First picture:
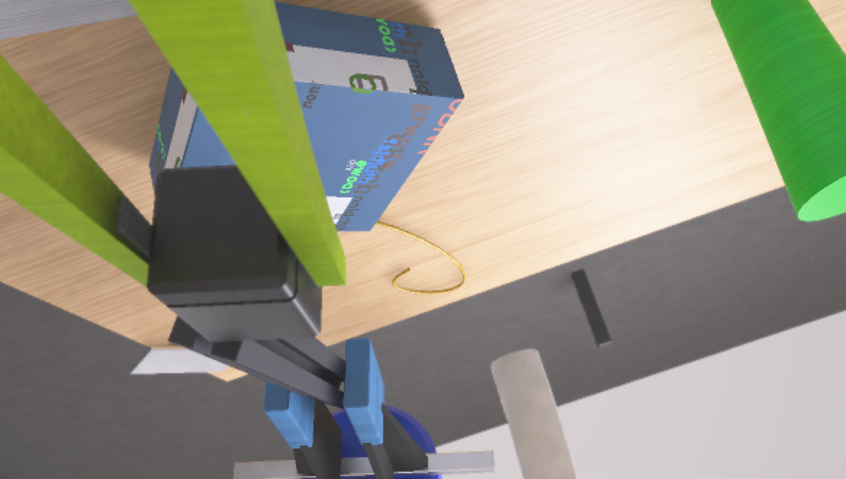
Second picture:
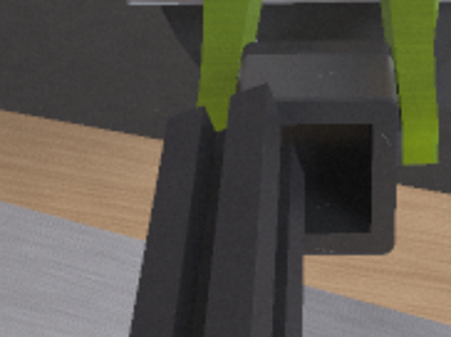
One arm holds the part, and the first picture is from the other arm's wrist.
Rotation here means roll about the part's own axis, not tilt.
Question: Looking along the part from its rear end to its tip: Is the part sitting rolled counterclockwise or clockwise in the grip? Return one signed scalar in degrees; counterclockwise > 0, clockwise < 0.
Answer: +20
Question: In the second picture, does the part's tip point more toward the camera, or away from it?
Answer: away
